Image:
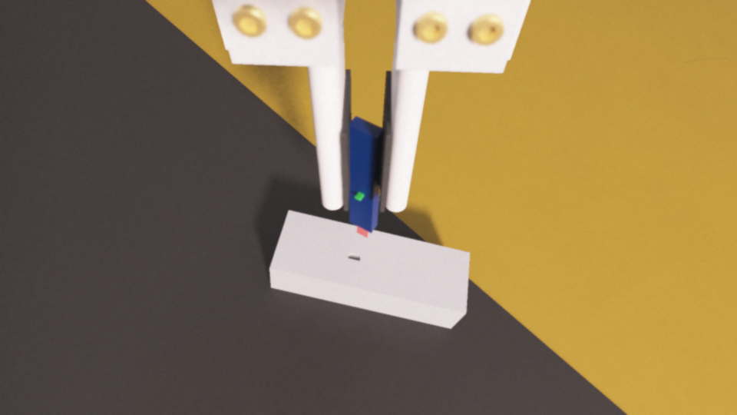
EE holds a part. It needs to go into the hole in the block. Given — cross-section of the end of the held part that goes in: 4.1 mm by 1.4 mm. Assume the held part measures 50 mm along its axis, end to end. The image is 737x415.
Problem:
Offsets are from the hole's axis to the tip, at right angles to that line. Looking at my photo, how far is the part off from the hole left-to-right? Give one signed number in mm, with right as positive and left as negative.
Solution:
+1 mm
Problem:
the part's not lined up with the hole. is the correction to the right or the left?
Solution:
to the left
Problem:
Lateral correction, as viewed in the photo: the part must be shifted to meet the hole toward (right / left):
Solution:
Left
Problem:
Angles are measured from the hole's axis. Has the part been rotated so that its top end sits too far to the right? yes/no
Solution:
no
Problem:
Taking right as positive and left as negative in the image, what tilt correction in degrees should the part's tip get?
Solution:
-7°
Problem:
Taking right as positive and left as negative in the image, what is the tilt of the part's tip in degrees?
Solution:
7°
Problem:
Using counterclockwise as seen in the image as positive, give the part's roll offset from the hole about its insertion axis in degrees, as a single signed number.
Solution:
-21
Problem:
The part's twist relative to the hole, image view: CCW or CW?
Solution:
CW
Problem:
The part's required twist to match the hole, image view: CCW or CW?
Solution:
CCW
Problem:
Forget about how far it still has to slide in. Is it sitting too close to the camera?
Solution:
Yes
